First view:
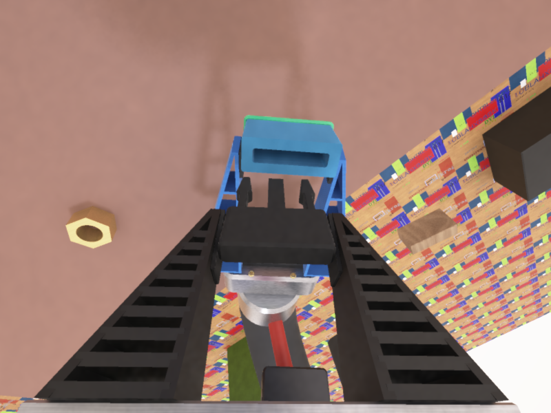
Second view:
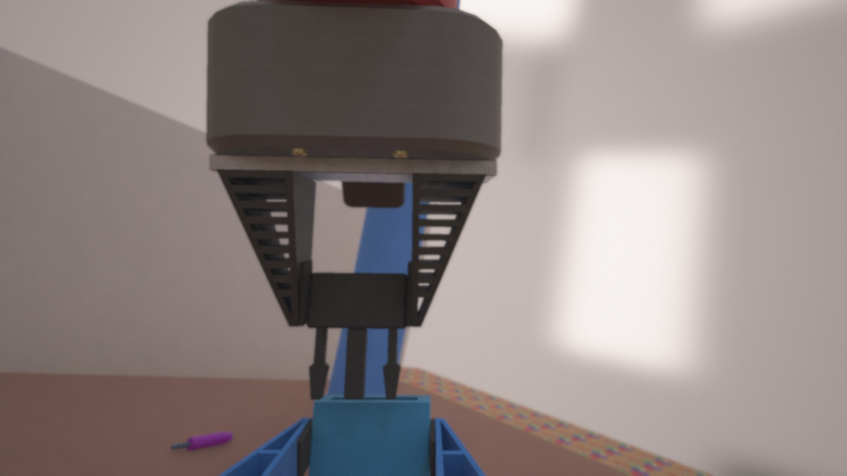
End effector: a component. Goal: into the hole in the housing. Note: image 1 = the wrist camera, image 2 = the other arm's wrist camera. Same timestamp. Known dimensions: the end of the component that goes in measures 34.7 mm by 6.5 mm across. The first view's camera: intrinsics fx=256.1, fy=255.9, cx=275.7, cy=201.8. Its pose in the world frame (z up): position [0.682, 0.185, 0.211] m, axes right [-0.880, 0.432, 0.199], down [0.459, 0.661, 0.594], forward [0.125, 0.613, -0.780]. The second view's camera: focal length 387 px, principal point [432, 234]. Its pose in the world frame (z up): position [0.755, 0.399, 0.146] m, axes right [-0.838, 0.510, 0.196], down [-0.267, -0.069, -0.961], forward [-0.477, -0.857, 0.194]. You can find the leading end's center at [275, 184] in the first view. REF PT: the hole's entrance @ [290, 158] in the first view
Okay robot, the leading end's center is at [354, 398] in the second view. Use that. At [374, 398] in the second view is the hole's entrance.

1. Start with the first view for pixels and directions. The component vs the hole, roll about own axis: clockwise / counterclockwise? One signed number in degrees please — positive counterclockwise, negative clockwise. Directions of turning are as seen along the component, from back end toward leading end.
2

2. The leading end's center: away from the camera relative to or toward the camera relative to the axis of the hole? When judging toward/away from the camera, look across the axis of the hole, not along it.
away

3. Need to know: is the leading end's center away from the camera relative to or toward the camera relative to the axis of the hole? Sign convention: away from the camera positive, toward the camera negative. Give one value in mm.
11.8
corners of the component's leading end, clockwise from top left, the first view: [242, 176], [308, 179], [307, 191], [243, 188]
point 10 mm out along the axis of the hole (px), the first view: [292, 167]
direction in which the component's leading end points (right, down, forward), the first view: [-0.01, -0.56, 0.83]
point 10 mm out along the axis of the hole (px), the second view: [375, 372]
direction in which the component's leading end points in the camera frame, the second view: [-0.01, 0.97, -0.24]
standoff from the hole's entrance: 2.1 mm
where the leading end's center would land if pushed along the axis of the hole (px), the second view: [354, 404]
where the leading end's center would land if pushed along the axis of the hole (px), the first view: [275, 181]
